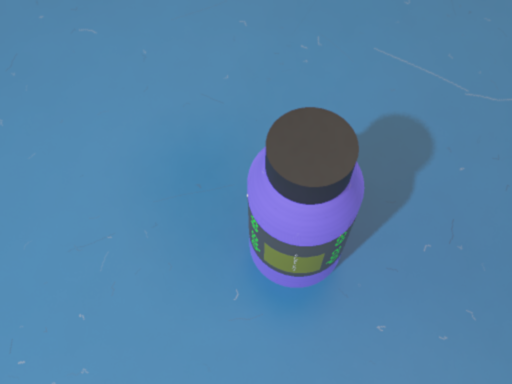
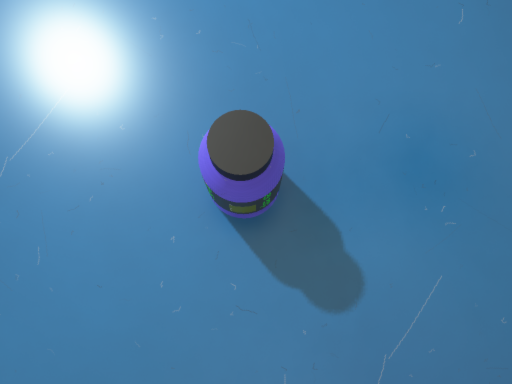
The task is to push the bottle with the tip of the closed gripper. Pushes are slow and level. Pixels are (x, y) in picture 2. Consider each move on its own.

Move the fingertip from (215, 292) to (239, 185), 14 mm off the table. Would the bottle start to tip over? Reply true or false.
false

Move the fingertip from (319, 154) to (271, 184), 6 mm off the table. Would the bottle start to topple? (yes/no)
no

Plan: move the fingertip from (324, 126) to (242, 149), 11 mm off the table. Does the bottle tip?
No

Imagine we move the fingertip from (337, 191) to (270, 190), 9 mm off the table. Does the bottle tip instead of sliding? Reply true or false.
false
